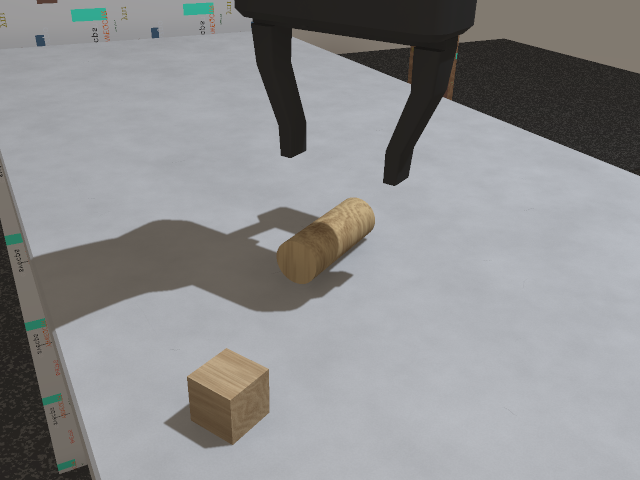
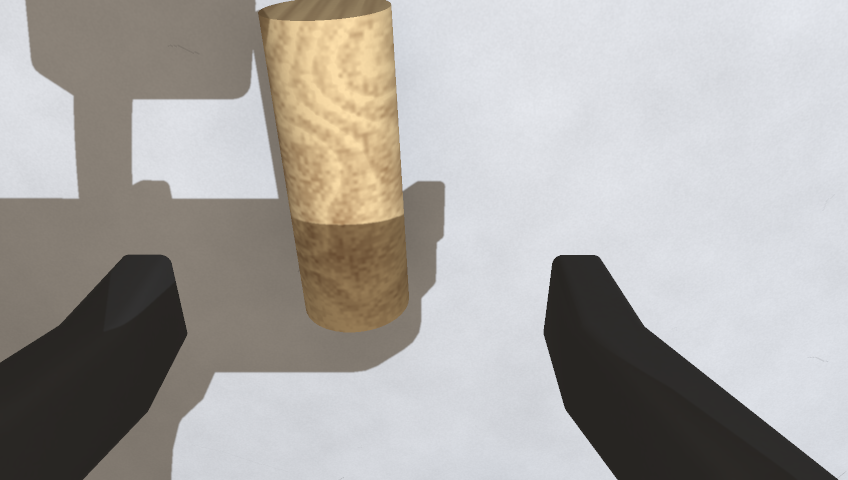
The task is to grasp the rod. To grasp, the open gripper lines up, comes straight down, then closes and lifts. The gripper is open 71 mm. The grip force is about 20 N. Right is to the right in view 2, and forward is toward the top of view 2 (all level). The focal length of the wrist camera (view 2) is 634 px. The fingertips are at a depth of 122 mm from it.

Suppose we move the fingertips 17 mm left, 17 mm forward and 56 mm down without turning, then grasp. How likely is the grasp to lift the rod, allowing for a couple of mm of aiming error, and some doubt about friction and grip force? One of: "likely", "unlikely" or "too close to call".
likely

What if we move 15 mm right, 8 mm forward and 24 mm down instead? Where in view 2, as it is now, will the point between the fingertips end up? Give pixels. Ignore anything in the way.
(437, 204)

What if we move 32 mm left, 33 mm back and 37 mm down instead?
(262, 320)
